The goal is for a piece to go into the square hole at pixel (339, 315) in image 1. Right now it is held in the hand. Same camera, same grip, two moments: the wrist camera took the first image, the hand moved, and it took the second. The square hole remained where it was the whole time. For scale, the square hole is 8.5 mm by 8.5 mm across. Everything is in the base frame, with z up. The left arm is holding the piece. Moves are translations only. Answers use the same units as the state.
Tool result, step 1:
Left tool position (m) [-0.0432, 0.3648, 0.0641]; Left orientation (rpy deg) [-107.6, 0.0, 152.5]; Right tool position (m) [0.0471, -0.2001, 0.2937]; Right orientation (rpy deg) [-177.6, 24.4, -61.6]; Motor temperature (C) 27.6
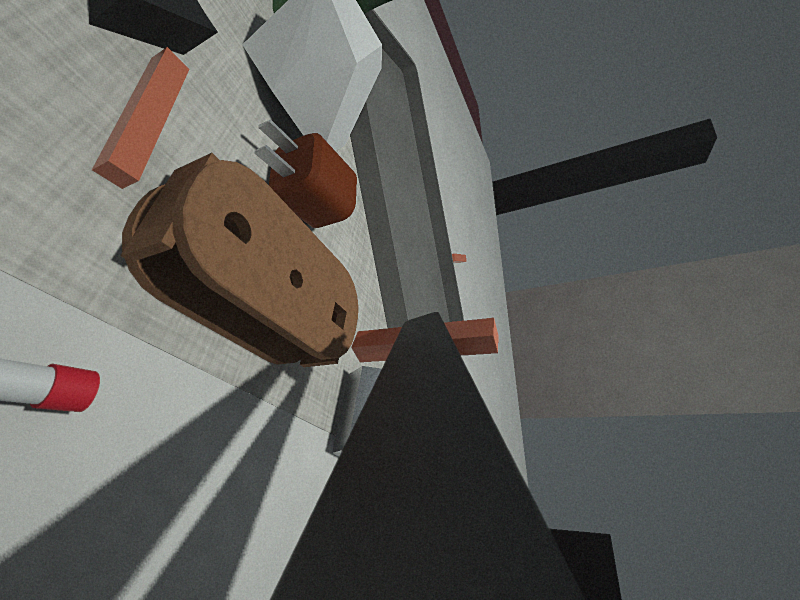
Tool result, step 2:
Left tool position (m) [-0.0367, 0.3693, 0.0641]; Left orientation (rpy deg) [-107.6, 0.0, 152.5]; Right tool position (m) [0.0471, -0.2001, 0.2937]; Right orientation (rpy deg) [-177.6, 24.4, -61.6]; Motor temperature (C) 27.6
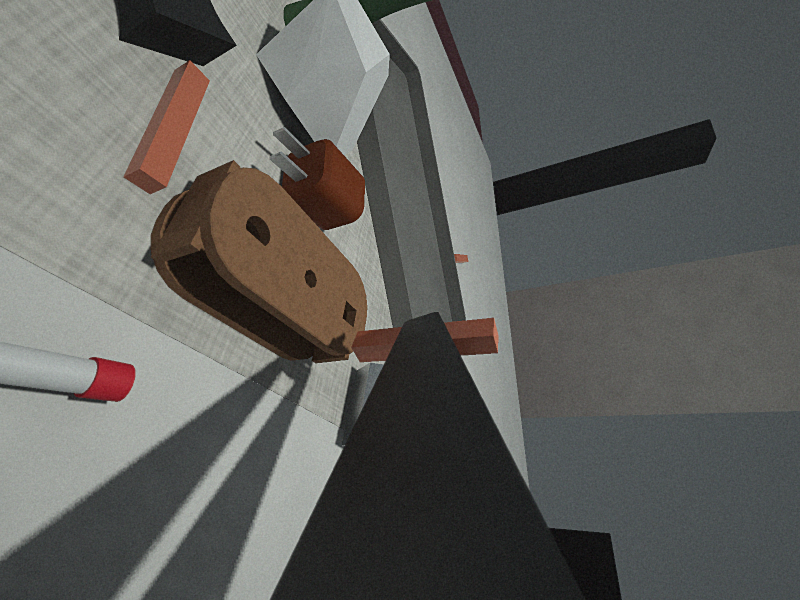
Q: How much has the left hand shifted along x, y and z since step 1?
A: [0.0065, 0.0045, 0.0000]

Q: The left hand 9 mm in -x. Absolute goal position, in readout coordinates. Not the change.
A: [-0.0457, 0.3693, 0.0641]
